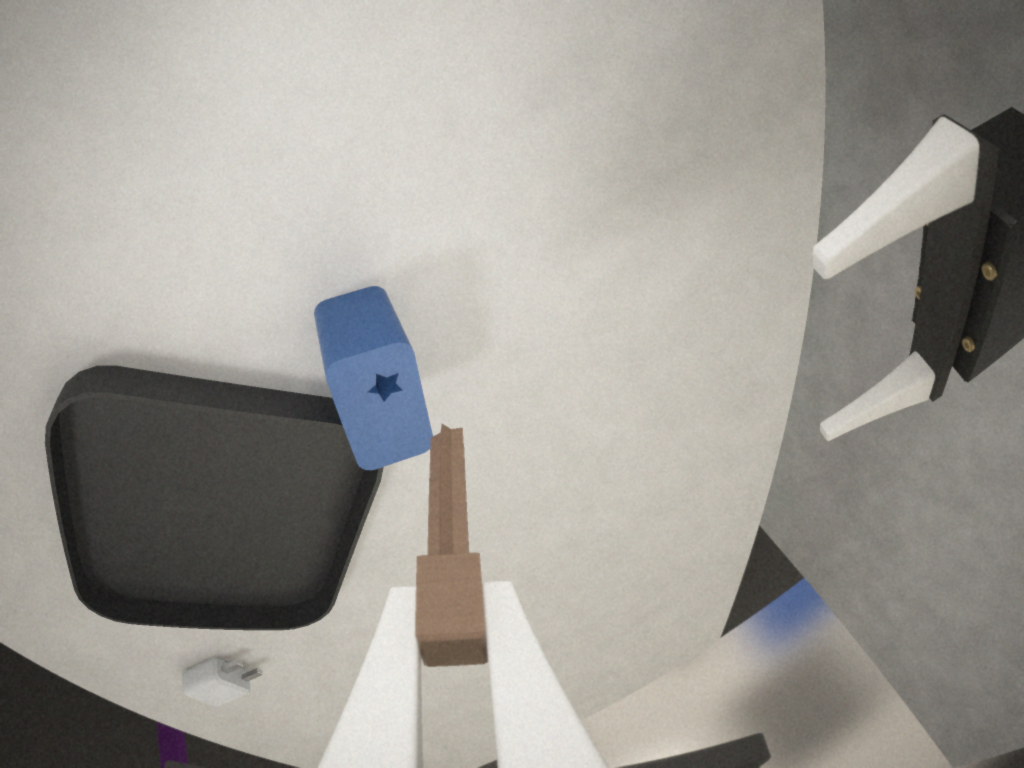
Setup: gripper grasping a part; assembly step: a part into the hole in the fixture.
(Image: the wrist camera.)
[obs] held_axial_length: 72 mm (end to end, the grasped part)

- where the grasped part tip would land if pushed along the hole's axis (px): (419, 373)
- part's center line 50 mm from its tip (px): (450, 569)

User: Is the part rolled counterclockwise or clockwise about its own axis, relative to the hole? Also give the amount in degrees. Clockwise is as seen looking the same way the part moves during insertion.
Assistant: clockwise, 5°
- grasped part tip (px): (448, 436)

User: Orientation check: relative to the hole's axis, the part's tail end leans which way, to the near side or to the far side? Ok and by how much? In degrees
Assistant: near side, 8°

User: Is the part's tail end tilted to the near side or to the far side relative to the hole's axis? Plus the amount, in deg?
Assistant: near side, 8°
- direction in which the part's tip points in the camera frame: [-0.10, -0.56, 0.82]
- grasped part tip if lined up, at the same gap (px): (410, 451)
